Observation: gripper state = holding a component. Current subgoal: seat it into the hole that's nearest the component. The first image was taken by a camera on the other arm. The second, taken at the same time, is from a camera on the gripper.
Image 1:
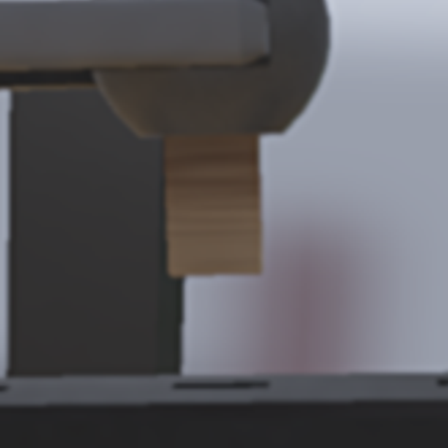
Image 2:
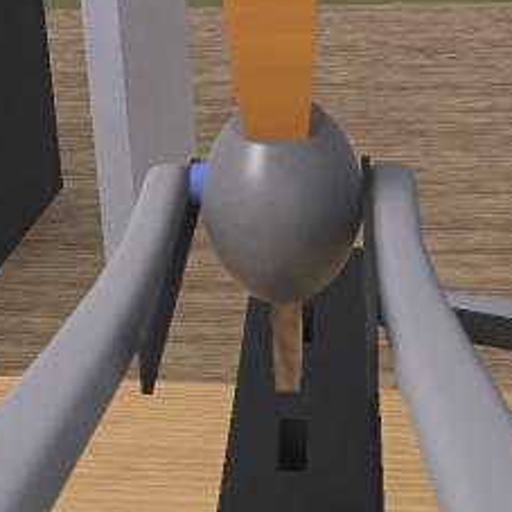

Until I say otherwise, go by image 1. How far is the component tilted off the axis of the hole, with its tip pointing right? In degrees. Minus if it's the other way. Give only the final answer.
0
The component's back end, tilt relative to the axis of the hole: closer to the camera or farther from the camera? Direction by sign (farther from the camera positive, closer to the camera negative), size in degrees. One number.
0
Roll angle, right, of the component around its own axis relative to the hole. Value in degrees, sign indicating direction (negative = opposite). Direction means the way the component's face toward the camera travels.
0
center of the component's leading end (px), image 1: (217, 274)
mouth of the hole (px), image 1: (220, 385)
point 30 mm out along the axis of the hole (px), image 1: (210, 76)
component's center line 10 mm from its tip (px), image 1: (213, 171)
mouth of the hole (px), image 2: (292, 444)
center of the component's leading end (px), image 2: (289, 368)
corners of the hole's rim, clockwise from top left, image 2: (280, 418), (308, 419), (305, 471), (276, 471)
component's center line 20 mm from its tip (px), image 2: (283, 220)
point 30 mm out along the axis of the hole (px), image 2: (283, 227)
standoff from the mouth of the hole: 0.0110 m
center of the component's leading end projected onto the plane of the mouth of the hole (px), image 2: (292, 444)
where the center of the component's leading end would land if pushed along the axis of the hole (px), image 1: (220, 385)
